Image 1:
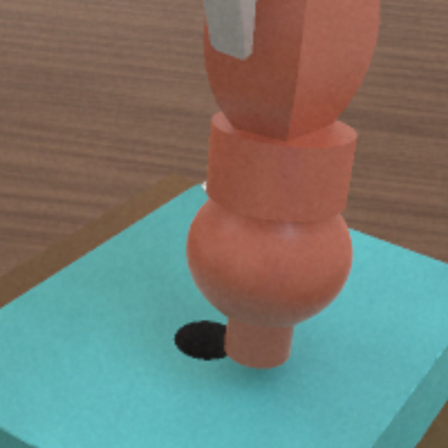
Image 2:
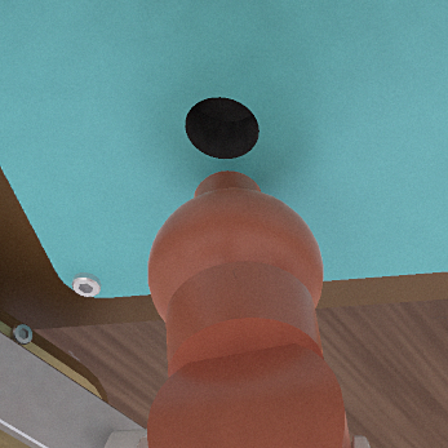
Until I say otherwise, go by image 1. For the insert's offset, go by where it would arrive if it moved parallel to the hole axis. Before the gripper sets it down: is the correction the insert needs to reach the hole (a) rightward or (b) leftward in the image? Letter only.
b
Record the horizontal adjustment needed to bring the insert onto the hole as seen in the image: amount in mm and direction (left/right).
10.0 mm left
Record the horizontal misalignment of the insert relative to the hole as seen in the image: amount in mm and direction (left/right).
10.0 mm right
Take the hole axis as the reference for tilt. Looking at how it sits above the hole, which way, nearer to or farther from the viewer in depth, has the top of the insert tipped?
Away from the viewer
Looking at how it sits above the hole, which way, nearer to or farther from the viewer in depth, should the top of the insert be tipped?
Toward the viewer
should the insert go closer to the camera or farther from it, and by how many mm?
farther from the camera, 7.3 mm
